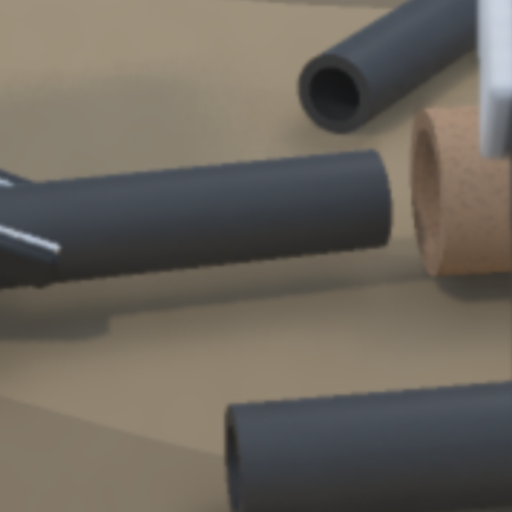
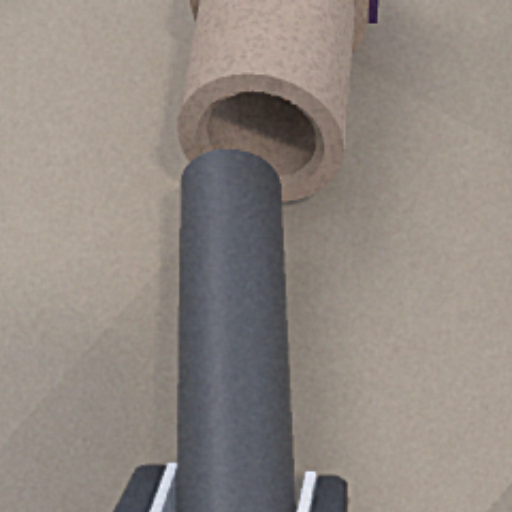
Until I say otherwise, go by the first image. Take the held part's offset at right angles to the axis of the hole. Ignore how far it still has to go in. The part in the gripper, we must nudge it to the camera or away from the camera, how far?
To the camera, 4.3 mm.
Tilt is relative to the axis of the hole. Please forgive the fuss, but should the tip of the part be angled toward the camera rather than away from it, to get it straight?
Yes
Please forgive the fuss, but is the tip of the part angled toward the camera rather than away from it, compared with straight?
No
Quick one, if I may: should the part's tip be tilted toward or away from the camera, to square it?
Toward
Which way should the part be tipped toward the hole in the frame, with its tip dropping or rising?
dropping
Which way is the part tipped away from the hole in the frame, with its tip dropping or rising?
rising
